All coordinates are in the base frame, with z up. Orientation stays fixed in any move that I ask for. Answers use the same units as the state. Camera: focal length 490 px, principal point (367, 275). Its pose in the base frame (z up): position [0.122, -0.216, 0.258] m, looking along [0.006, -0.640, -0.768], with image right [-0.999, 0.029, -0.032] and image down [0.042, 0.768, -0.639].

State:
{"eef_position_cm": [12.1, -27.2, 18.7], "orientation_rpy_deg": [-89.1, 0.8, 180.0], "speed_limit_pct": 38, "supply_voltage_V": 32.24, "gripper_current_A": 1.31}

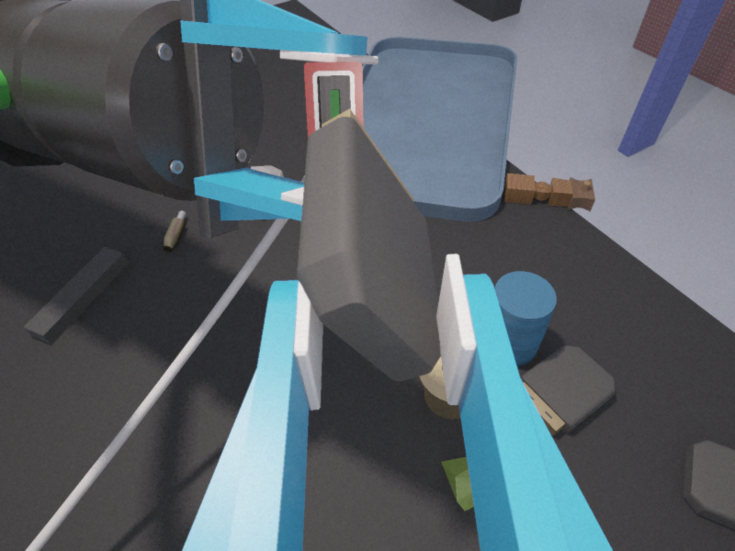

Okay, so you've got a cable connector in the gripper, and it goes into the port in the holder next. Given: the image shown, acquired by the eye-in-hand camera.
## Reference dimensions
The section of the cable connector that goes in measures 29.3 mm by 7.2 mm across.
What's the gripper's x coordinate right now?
12.1 cm
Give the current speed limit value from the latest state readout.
38%
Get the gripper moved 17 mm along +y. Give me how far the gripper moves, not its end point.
[0.0, 1.7, 0.0]
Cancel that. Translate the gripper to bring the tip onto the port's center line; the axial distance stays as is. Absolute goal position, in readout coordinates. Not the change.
[12.9, -27.4, 19.1]
